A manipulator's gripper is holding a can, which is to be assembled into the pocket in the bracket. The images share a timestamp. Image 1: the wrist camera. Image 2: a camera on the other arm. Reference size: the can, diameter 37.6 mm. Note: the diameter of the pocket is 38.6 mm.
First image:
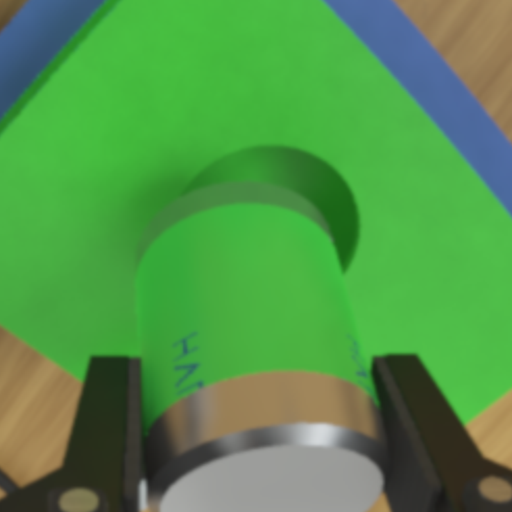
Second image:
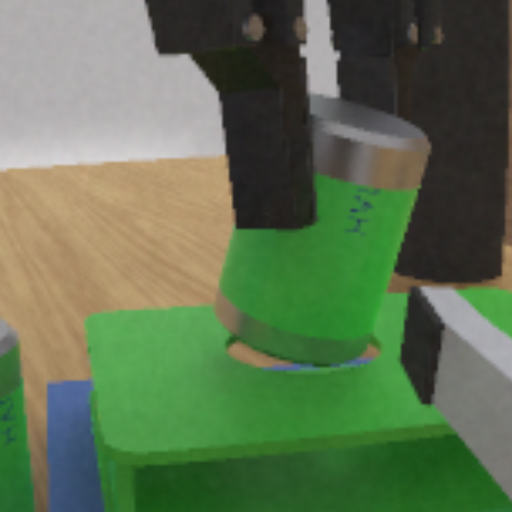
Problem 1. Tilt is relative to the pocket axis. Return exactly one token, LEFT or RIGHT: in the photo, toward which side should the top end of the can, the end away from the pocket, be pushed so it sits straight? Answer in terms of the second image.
LEFT
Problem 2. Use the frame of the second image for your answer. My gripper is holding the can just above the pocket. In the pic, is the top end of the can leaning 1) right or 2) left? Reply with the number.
1
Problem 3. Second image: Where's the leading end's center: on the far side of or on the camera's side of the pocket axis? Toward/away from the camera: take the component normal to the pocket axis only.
Camera's side
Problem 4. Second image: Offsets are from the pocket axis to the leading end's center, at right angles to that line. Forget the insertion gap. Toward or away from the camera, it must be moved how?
Away from the camera
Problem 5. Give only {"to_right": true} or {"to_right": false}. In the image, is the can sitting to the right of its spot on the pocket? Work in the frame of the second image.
{"to_right": false}
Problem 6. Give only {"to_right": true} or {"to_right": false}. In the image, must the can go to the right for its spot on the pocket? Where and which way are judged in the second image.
{"to_right": true}
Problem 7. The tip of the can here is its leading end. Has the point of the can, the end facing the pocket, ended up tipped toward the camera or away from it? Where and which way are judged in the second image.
Away from it
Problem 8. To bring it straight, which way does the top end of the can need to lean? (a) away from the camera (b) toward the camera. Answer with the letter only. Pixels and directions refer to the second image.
a
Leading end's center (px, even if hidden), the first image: [232, 251]
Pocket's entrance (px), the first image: [266, 236]
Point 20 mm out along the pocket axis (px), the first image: [281, 289]
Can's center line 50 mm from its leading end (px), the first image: [269, 484]
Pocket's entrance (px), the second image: [303, 344]
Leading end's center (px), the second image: [289, 330]
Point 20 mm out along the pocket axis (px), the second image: [305, 265]
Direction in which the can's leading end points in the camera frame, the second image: [-0.22, 0.89, 0.39]
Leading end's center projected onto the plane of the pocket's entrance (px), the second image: [288, 353]
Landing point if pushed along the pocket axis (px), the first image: [229, 237]
